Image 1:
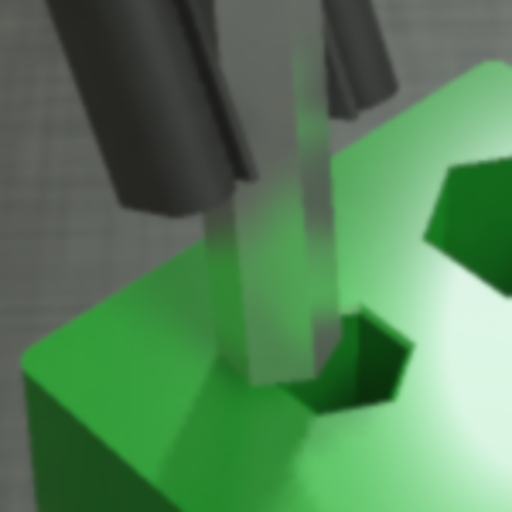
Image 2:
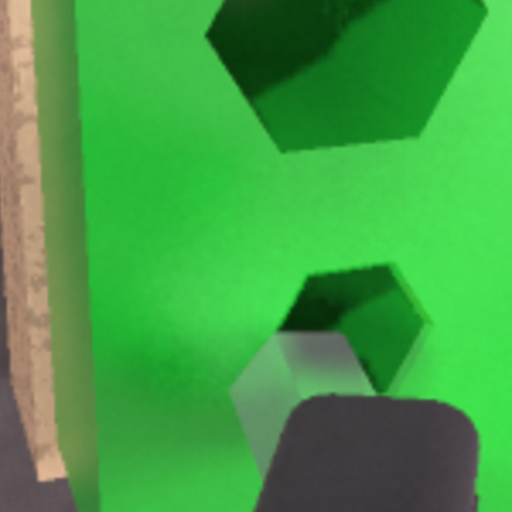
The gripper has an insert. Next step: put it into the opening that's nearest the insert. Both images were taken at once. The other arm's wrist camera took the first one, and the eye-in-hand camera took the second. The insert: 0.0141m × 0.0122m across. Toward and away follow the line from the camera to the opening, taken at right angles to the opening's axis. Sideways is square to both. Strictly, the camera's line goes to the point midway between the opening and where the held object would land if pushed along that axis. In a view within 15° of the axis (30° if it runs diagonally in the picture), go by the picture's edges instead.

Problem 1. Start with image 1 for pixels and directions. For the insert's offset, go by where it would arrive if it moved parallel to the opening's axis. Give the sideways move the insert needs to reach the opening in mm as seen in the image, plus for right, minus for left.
+7 mm

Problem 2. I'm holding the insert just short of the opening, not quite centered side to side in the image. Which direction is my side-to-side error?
Leftward.

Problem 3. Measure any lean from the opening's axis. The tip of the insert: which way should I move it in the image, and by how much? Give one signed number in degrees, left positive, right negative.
3.6°

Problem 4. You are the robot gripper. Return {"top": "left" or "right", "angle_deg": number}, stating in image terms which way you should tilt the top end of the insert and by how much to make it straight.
{"top": "right", "angle_deg": 3.6}

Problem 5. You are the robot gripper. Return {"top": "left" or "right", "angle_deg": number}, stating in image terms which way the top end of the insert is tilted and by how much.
{"top": "left", "angle_deg": 3.6}

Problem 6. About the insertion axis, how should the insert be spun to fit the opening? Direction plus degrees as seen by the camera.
CCW 8.4°

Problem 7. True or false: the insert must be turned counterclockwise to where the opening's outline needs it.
True

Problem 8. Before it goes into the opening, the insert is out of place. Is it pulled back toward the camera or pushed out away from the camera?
Pushed out

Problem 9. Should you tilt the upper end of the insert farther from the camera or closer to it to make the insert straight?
closer

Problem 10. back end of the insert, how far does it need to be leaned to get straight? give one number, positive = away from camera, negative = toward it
-2.0°

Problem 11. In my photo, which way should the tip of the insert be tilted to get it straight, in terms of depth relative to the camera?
Away from the camera
